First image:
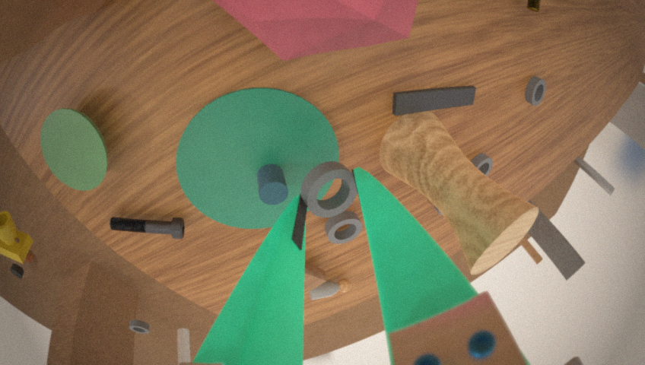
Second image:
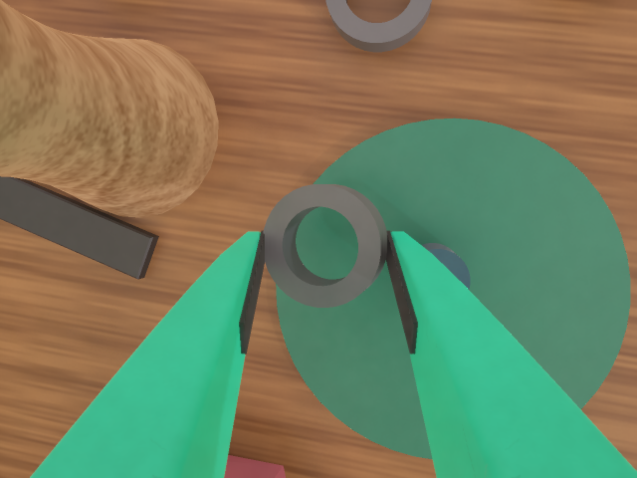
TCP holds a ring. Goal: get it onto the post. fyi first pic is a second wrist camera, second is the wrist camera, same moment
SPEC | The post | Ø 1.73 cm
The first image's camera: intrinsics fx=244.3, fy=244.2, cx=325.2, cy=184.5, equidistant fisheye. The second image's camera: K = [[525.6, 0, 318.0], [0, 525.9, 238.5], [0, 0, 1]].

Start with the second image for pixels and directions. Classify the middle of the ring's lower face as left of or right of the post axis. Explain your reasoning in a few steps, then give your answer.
Leading end at [330, 242], post at [437, 280]
Gap along the axis ≈ 5.4 mm
Pushed straight on, it lands at [333, 240]
Its miss has a component of 104.7 px left
Scale that way ≈ 3.68 px/mm
Offset = 104.7 / 3.68 = 28.5 mm
Answer: left

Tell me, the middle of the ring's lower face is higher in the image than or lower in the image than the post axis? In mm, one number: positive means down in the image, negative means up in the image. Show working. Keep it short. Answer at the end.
Leading end at [330, 242], post at [437, 280]
Gap along the axis ≈ 5.4 mm
Pushed straight on, it lands at [333, 240]
Its miss has a component of 38.1 px up in the image
Scale that way ≈ 3.63 px/mm
Offset = 38.1 / 3.63 = 10.5 mm
Answer: -10.5

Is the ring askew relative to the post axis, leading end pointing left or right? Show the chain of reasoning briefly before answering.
Leading end at [330, 242]
10 mm back along its center line: [319, 246]
If it were straight, that would be at [325, 245]
The difference has a component of 6.5 px left
At about 3.99 px/mm, that's 6.5 / 3.99 = 1.6 mm
Its back end leans asin(1.6 / 10) = 9° that way, so its leading end points right
Answer: right
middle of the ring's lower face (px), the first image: [326, 185]
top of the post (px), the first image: [273, 194]
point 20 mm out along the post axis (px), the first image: [278, 218]
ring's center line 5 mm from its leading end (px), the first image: [329, 190]
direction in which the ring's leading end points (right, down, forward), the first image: [-0.41, -0.50, 0.76]
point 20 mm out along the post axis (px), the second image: [444, 294]
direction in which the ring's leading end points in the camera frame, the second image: [0.30, -0.10, 0.95]
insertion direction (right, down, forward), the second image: [0.14, -0.08, 0.99]
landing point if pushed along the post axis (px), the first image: [323, 179]

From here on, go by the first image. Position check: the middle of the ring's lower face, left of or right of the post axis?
right
